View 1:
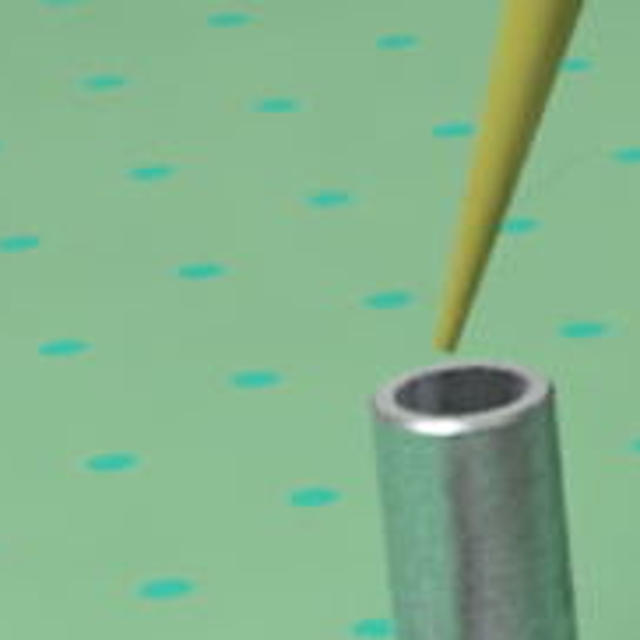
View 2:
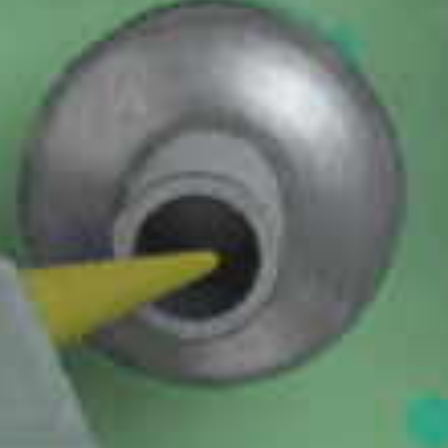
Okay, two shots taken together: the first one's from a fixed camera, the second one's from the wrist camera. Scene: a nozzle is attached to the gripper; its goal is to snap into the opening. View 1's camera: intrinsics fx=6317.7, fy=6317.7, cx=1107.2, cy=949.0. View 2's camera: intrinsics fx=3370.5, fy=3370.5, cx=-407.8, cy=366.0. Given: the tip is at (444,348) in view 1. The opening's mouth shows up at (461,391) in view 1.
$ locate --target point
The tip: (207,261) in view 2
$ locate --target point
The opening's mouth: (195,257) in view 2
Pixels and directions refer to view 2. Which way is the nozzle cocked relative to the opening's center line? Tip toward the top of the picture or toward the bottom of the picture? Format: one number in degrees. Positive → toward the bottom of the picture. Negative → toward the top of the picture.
-1
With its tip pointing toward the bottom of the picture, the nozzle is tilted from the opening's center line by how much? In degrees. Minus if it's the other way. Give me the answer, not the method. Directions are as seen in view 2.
-1
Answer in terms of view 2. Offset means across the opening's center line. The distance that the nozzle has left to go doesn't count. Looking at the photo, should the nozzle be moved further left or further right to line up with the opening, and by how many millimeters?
Further left, 0.8 mm
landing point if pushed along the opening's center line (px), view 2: (207,257)
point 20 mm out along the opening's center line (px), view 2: (189,287)
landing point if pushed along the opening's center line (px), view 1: (448,392)
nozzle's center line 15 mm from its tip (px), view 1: (504,139)
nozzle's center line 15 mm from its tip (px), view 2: (122,286)
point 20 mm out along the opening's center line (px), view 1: (432,101)
